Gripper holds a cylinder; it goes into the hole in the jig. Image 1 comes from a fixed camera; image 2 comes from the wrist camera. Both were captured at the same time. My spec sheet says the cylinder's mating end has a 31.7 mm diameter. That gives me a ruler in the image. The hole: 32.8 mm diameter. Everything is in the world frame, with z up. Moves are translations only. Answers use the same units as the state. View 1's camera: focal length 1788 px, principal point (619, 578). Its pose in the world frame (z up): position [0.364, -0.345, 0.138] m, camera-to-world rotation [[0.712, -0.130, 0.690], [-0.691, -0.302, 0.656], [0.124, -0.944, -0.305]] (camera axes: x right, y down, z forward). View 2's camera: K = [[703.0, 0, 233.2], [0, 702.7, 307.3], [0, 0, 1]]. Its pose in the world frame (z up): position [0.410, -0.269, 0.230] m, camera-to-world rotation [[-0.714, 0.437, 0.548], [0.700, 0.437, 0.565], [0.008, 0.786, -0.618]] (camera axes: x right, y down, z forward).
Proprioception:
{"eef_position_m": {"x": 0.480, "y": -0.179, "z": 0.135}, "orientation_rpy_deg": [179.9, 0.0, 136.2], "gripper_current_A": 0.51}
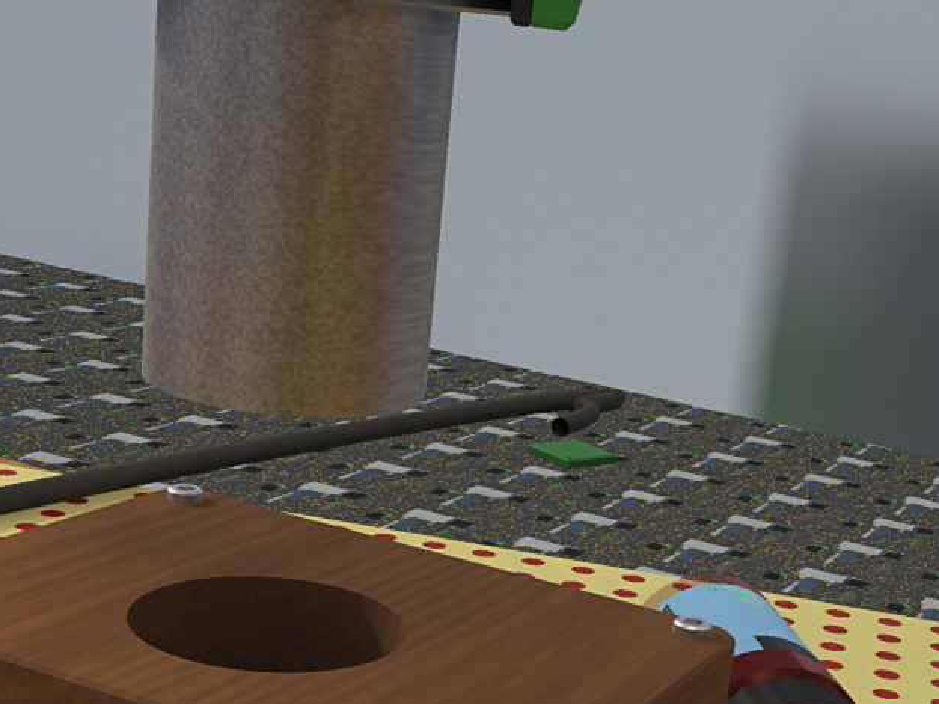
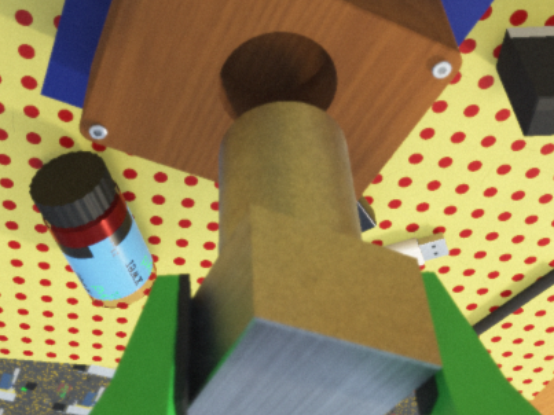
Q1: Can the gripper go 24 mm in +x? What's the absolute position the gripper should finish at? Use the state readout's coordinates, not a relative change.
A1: {"x": 0.504, "y": -0.179, "z": 0.135}
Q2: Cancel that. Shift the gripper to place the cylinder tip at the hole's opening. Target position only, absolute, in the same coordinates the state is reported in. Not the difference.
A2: {"x": 0.480, "y": -0.179, "z": 0.106}
